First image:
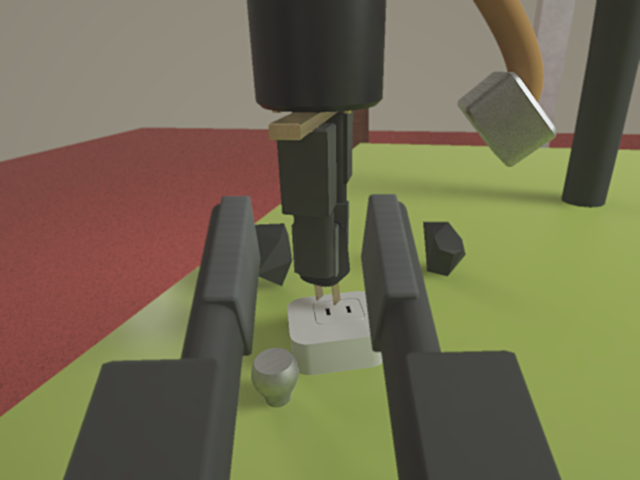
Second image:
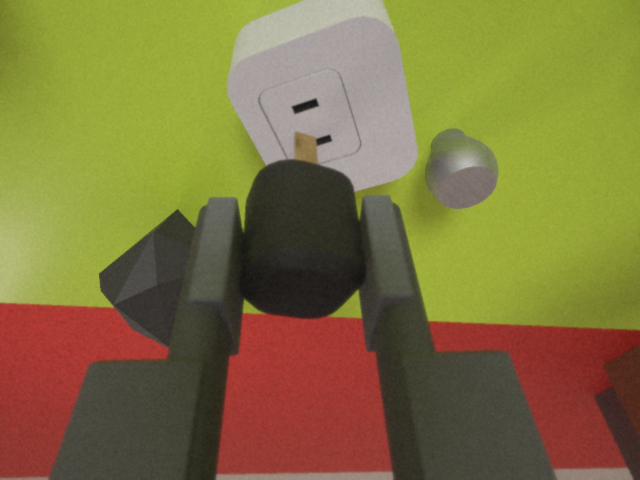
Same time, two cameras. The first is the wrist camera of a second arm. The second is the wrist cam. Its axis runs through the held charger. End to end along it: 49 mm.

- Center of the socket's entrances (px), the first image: [338, 310]
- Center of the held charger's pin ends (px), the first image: [328, 300]
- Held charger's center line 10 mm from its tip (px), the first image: [326, 286]
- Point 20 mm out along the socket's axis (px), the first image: [337, 282]
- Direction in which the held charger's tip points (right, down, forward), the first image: [0.10, 0.90, 0.42]
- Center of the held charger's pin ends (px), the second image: [297, 151]
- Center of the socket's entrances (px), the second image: [312, 124]
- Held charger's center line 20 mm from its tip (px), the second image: [299, 200]
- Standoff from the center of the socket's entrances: 3 mm
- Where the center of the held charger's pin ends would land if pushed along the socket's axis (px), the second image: [296, 144]
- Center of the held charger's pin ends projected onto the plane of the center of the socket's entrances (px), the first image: [328, 305]
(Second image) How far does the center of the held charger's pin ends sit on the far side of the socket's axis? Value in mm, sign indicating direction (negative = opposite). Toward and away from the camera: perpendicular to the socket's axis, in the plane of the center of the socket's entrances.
7
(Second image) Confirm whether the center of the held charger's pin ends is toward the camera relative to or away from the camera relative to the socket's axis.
Away
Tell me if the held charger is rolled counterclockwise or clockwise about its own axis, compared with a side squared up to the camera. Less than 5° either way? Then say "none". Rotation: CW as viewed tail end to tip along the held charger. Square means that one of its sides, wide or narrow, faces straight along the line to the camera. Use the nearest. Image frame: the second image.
Clockwise
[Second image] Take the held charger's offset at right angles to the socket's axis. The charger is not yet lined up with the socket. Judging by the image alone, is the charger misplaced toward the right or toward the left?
Toward the left
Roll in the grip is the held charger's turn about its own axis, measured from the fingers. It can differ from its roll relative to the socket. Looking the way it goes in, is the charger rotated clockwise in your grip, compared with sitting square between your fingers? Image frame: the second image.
Yes
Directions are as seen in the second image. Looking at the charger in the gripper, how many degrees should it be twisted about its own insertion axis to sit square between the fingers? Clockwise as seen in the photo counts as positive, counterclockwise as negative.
-21°
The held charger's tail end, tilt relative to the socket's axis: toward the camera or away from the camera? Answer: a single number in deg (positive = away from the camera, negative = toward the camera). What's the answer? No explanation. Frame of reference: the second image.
3
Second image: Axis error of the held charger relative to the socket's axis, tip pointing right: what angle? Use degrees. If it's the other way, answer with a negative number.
-1
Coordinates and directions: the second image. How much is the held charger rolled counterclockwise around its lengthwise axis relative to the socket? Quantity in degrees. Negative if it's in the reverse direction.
-41
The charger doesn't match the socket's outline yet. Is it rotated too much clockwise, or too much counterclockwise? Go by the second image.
It's rotated too much clockwise.
